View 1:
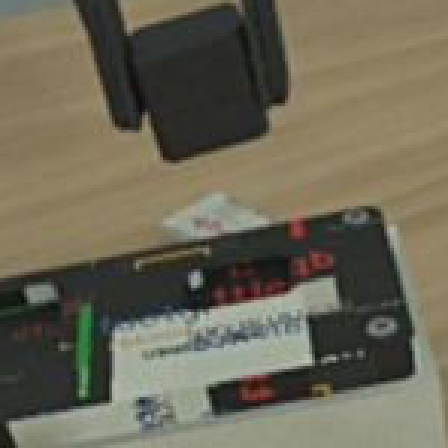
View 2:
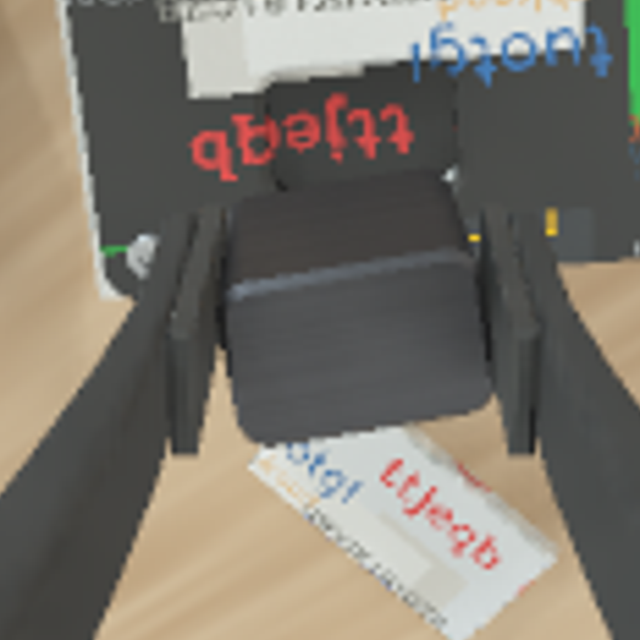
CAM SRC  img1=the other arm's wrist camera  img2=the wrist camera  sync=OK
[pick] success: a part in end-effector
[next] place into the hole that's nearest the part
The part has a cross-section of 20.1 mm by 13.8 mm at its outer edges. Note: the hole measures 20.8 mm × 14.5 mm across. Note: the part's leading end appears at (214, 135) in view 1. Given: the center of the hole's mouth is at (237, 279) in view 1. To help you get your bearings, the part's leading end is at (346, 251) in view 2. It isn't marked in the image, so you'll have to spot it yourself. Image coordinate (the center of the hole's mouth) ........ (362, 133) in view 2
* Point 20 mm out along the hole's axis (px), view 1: (216, 188)
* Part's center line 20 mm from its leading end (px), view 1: (184, 30)
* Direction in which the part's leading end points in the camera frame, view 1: [0.25, 0.73, 0.64]
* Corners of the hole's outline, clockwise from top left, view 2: (260, 78), (453, 61), (462, 188), (273, 204)
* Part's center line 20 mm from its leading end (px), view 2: (359, 352)
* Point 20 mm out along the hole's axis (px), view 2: (363, 197)
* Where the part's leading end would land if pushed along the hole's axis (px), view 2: (347, 146)
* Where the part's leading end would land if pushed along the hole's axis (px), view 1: (246, 273)
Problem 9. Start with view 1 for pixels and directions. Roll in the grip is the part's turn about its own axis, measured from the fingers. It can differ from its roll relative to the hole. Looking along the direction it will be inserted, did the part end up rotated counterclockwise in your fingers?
Yes
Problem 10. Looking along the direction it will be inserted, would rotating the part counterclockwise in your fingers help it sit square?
No
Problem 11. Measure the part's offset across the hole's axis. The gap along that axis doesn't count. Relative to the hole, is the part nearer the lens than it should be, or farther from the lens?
Farther
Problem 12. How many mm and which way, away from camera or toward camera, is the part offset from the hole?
1.2 mm away from the camera.
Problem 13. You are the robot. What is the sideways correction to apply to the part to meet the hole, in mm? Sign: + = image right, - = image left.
-1.8 mm
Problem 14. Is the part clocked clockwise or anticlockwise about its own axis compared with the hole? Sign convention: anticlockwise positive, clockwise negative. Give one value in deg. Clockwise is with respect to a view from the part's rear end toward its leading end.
+4
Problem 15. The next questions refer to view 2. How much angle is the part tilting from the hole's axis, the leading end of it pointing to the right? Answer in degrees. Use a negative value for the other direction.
-3
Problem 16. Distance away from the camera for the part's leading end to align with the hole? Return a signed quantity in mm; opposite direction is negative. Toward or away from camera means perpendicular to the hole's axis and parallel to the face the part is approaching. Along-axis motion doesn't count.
-1.5
